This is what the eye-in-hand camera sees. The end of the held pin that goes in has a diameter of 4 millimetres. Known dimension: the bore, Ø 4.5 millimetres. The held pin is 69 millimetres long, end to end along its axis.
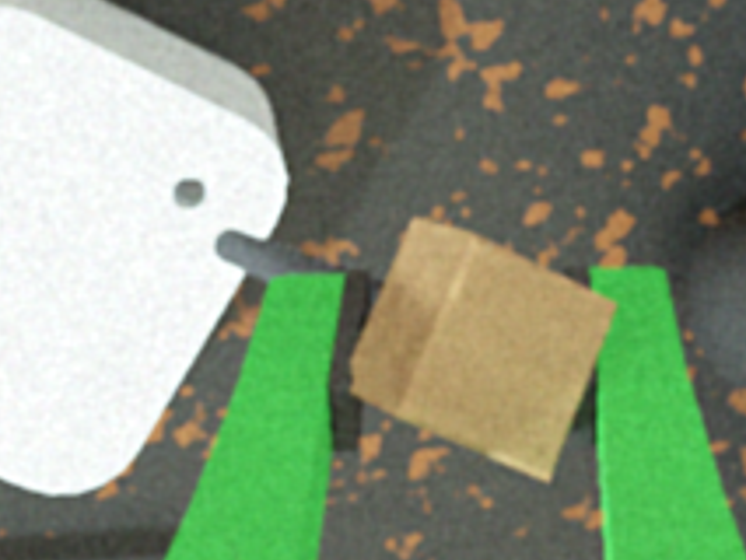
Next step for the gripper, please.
Swing the held pin's back end 16° left and 14° to the far side, pivoting on its tip. Move the held pin 4.0 mm left and 0.8 mm to the far side. Then guide it straight in.
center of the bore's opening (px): (189, 193)
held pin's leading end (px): (229, 244)
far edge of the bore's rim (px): (190, 210)
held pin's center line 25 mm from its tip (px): (307, 276)
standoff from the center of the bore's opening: 18.5 mm
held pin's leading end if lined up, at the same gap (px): (193, 256)
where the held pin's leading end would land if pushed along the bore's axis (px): (222, 183)
